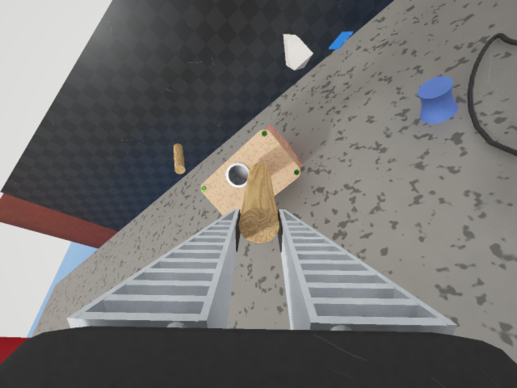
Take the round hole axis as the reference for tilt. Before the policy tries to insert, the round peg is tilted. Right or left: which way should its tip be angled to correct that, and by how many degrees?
Right, 8 degrees
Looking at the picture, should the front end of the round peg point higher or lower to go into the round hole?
lower
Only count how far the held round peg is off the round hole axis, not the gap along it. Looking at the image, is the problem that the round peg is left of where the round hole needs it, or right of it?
It's right of it.
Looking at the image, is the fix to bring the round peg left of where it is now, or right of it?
The fix is to bring it left.
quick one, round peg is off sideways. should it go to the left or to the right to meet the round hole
to the left
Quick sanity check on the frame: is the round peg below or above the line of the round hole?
Above
